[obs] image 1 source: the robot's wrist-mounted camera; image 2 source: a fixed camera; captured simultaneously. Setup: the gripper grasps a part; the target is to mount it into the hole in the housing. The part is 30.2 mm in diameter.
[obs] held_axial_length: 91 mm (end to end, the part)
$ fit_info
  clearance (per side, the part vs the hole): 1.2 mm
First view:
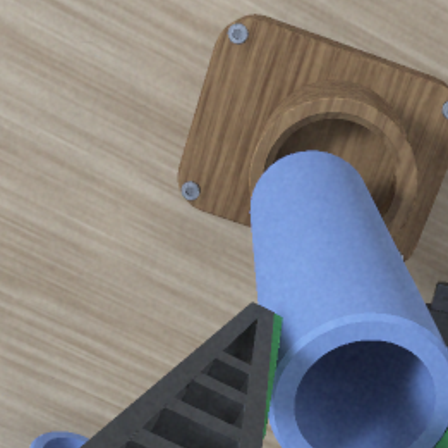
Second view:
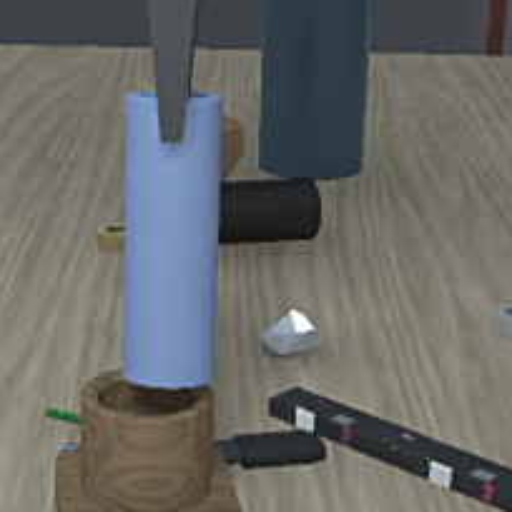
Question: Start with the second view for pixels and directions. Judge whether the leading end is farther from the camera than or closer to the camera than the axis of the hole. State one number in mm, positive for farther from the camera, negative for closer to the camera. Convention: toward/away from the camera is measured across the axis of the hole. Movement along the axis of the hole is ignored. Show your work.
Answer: The second view: leading end at (168, 374), hole at (147, 392)
The first view: leading end at (310, 209), hole at (333, 183)
Let g be the gap along the axis, d the offset away from the second view's camera, and s the offset to the right in the second view
s ≈ 6.8 mm
In the second view it looks 5.8 mm out along the axis: 0.91 g + 0.41 d = 5.8
In the first view it looks -5.7 mm across the axis (right is positive): 0.91 d - 0.42 s = -5.7
Solving: g = 7.8 mm, d = -3.1 mm
So: -3.1

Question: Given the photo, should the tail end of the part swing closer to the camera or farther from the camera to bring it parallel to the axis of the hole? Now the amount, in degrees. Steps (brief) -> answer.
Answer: If it were straight, the part would be seen about 67° from end-on
It's seen about 74° from end-on
Its tail end leans 74 - 67 = 7° farther from the camera, so its leading end points closer to the camera
So: closer, 7°

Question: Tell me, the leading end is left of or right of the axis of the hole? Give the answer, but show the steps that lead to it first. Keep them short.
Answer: Leading end at (168, 374), hole at (147, 392)
Gap along the axis ≈ 7.8 mm
Pushed straight in, it lands at (167, 396)
Its miss has a component of 20.9 px right
Scale that way ≈ 3.07 px/mm
Offset = 20.9 / 3.07 = 6.8 mm
So: right

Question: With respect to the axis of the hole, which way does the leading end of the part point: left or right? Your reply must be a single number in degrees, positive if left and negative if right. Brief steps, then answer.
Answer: Leading end at (168, 374)
50 mm back along its center line: (171, 223)
If it were straight, that would be at (171, 228)
The difference has a component of 0.2 px right
At about 3.17 px/mm, that's 0.2 / 3.17 = 0.1 mm
Its tail end leans asin(0.1 / 50) = 0° that way
So: 0
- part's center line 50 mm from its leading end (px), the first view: (334, 292)
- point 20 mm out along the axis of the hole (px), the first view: (333, 204)
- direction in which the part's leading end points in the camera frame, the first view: [-0.12, -0.39, 0.91]
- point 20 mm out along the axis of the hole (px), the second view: (147, 335)
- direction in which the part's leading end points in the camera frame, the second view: [-0.01, 0.98, 0.18]
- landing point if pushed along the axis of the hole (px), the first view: (311, 201)

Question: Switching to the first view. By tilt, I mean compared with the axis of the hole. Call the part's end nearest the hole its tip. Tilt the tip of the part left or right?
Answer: Right
